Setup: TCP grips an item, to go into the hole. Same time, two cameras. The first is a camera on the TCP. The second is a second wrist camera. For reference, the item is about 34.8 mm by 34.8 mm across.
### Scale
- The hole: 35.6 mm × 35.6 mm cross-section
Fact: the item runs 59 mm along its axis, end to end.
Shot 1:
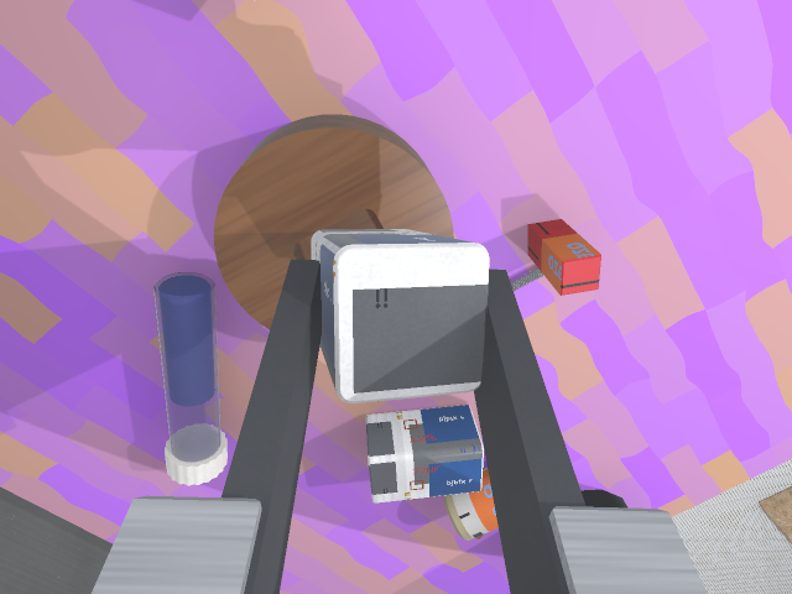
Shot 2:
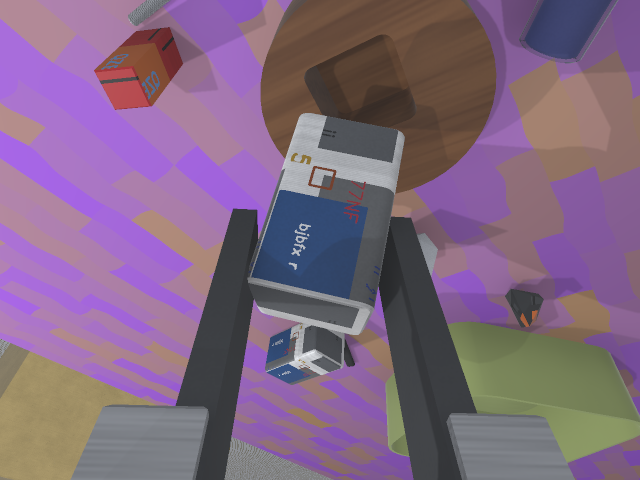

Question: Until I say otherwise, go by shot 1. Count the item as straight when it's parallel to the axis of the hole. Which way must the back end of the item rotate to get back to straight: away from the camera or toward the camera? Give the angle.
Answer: Away from the camera, 18°
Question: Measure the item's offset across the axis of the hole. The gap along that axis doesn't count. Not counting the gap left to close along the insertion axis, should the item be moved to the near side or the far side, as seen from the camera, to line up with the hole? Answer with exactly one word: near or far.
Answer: far
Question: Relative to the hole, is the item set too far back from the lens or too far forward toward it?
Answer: Too far forward toward the lens, 7 mm.
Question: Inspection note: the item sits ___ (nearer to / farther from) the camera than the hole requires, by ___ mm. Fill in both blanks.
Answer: Nearer to, 7 mm
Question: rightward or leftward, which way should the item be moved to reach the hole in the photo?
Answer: leftward
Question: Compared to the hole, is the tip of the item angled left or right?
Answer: Left.
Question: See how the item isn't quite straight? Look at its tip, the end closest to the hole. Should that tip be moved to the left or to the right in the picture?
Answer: Right
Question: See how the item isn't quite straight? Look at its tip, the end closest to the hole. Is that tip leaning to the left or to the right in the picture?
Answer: Left
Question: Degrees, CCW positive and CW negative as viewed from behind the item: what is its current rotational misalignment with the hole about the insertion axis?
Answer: -30°
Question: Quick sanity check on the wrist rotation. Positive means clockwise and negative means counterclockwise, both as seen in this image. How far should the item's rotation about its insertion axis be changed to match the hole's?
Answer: -30°
